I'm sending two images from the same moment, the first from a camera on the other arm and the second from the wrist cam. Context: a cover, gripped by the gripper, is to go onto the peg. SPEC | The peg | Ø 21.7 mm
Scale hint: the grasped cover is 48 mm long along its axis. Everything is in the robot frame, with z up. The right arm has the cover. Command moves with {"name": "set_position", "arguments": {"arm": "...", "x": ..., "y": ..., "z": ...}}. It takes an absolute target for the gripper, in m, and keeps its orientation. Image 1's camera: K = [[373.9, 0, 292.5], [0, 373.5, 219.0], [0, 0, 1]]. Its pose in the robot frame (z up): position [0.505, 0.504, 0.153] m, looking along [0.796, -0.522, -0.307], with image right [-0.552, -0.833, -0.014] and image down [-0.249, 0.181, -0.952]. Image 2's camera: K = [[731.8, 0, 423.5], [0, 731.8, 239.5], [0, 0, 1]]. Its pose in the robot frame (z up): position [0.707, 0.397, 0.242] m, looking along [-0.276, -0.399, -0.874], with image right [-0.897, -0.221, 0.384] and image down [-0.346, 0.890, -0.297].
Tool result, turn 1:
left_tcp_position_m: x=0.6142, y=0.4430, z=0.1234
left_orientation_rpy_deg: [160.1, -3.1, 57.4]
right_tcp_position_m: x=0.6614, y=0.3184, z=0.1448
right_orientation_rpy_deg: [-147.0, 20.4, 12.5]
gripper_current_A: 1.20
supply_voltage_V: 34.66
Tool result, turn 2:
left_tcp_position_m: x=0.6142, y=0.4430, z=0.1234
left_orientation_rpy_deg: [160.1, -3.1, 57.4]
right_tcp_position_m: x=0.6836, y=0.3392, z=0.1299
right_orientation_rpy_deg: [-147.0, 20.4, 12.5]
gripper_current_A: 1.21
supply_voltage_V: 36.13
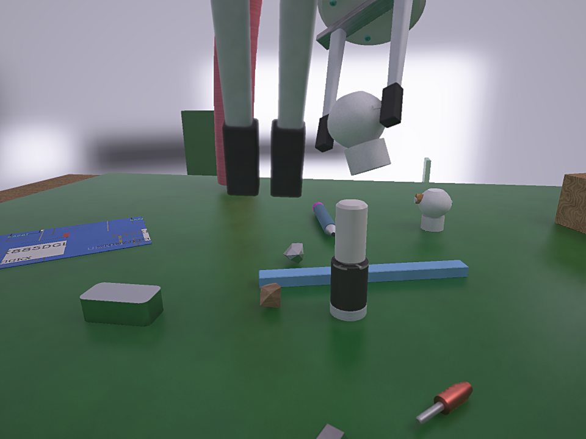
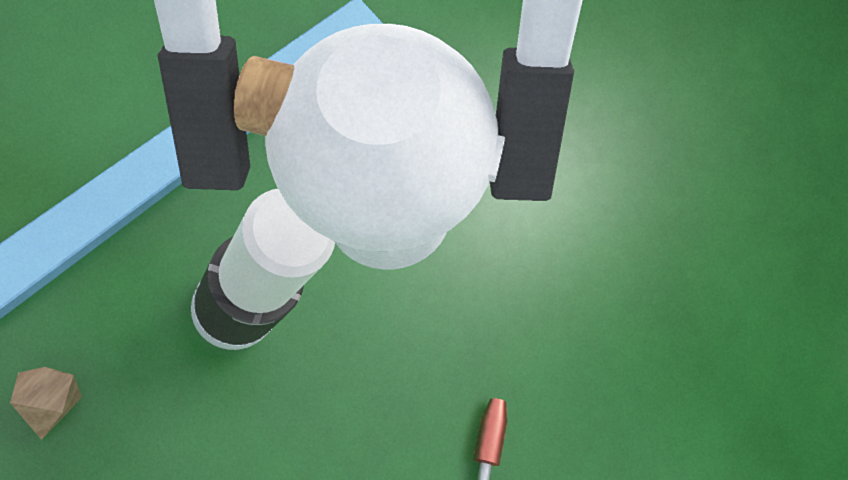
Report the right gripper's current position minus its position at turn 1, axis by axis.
x=0.0222, y=0.0208, z=-0.0149
